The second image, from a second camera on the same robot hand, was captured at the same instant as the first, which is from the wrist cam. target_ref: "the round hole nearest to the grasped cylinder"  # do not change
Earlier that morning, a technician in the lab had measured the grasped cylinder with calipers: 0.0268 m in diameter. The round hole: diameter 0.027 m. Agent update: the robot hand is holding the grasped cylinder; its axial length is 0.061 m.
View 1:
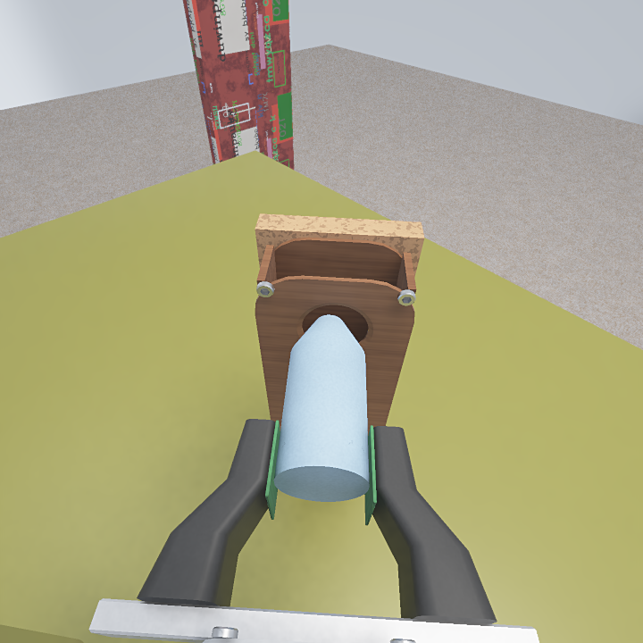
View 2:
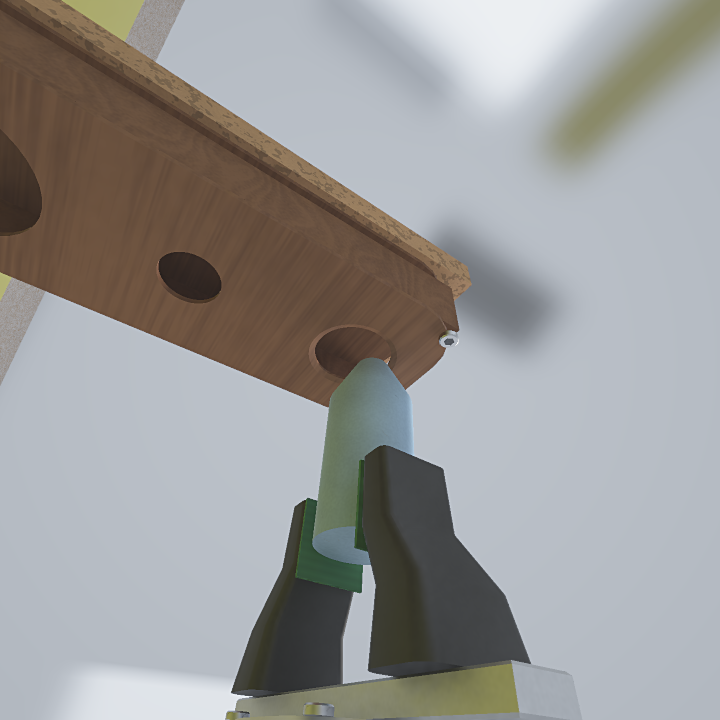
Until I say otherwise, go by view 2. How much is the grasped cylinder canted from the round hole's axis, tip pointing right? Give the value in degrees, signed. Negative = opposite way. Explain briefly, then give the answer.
Tip at (372, 368)
30 mm back along its center line: (369, 442)
If it were straight, that would be at (371, 442)
The difference has a component of 2.2 px left
At about 3.31 px/mm, that's 2.2 / 3.31 = 0.7 mm
Its back end leans asin(0.7 / 30) = 1° that way, so its tip points right
Answer: 1

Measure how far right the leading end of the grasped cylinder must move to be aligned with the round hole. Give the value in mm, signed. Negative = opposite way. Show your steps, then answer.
Tip at (372, 368), round hole at (352, 357)
Gap along the axis ≈ 3.5 mm
Pushed straight in, it lands at (372, 361)
Its miss has a component of 19.8 px right
Scale that way ≈ 2.83 px/mm
Offset = 19.8 / 2.83 = 7.0 mm
Answer: -7.0

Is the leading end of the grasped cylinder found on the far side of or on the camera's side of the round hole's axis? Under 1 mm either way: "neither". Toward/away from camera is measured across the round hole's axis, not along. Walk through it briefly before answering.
View 2: tip at (372, 368), round hole at (352, 357)
View 1: tip at (329, 324), round hole at (334, 330)
Let g be the gap along the axis, d the offset away from view 2's camera, and s the offset to the right in view 2
s ≈ 7.0 mm
In view 2 it looks 3.6 mm out along the axis: 0.73 g + 0.69 d - 0.02 s = 3.6
In view 1 it looks -2.1 mm out along the axis: 0.74 g - 0.36 d - 0.57 s = -2.1
Solving: g = 3.4 mm, d = 1.8 mm
Answer: far side
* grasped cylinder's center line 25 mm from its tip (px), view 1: (326, 378)
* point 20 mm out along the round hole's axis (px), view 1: (332, 370)
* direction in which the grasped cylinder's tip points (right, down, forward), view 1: [0.05, -0.73, 0.68]
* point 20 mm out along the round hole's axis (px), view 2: (350, 402)
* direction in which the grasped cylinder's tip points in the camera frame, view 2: [0.05, -0.73, 0.68]
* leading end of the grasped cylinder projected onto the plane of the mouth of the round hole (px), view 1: (329, 318)
